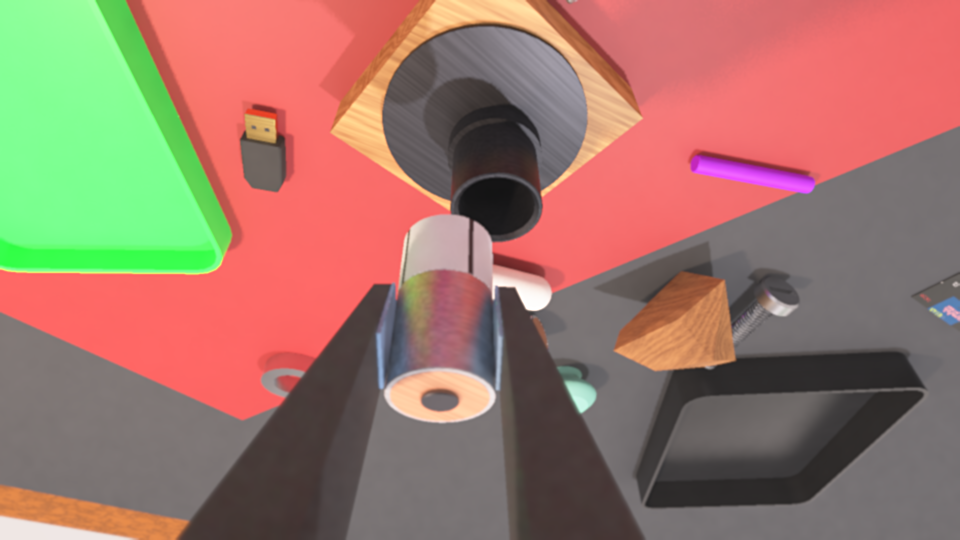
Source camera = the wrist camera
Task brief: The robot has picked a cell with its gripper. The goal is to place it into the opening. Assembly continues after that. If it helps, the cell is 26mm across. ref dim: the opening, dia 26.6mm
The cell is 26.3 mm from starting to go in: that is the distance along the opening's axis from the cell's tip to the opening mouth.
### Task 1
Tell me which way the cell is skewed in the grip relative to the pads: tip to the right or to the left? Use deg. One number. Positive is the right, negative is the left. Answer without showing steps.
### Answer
0.0
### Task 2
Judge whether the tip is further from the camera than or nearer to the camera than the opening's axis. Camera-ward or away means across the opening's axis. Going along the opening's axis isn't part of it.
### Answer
nearer
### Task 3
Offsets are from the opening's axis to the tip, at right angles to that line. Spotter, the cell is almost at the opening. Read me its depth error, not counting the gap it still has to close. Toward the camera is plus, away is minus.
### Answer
+9 mm
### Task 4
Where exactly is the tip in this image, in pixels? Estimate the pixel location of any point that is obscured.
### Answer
(448,246)
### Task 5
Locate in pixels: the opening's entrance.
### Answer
(496,210)
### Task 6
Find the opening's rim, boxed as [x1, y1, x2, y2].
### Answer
[457, 180, 534, 238]
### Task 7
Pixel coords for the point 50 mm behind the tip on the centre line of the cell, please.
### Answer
(440,398)
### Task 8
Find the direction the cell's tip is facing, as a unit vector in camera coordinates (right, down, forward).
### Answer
[0.00, -0.74, 0.67]
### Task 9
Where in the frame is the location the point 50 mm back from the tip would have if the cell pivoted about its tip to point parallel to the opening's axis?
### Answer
(440,398)
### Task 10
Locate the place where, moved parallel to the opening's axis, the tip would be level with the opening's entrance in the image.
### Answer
(451,189)
